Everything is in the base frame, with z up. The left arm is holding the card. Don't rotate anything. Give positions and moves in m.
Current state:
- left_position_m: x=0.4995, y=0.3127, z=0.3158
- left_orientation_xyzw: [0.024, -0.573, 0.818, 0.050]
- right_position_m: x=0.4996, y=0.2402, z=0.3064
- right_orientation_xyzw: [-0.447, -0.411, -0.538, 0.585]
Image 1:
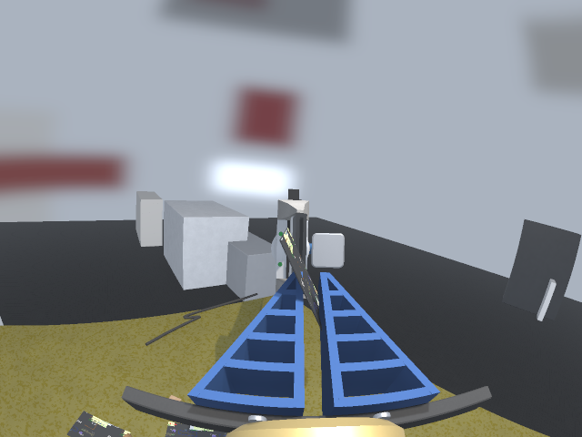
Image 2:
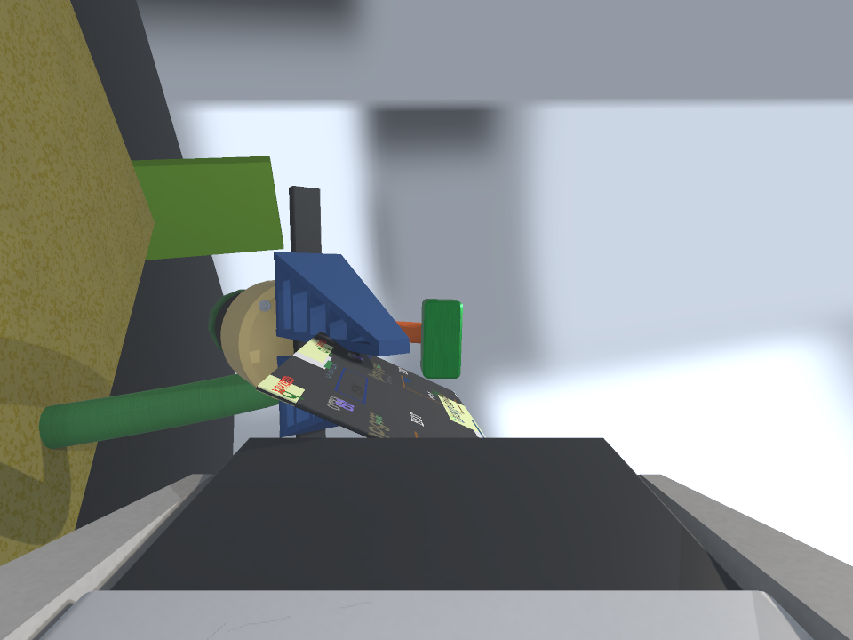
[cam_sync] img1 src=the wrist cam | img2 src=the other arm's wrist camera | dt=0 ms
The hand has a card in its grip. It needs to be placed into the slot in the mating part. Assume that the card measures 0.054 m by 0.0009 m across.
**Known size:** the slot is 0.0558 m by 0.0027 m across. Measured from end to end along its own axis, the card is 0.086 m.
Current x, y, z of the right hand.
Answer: x=0.4996, y=0.2402, z=0.3064
